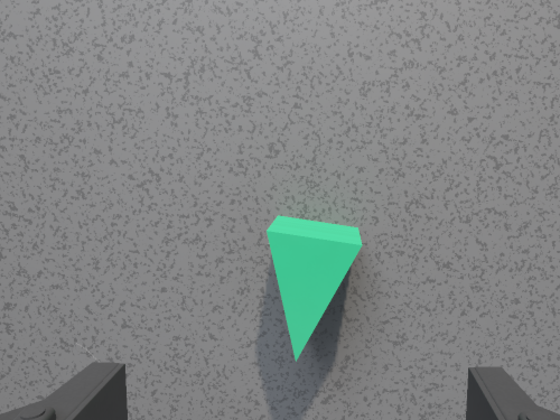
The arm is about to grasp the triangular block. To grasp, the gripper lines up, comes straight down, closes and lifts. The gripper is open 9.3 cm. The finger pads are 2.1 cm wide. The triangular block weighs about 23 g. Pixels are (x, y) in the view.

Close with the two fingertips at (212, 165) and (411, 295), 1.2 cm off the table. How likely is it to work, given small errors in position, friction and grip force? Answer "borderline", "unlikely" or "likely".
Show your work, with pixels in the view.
Way in: clear.
The fingers overlap it by 2.2 cm from their tips.
Width at the pads: 3.1 cm
Once gripped, the pads press on it head-on.
Weight: about 23 g
Center of mass: (310, 267), 1.1 cm horizontally from the middle of where it's gripped
The pads can hold that.
Answer: likely
